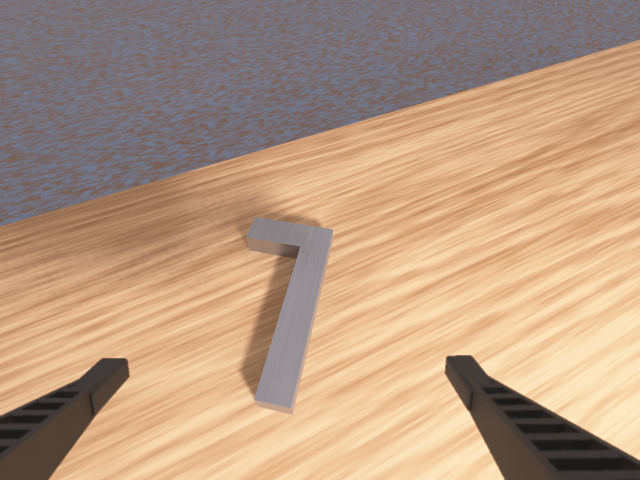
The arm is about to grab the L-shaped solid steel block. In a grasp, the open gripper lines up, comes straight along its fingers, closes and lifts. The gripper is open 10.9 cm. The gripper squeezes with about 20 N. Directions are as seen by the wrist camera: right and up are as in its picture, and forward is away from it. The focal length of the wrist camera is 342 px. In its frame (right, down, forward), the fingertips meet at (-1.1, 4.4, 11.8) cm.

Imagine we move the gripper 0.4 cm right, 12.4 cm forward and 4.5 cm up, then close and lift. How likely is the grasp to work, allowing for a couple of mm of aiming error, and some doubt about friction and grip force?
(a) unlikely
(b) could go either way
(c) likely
a
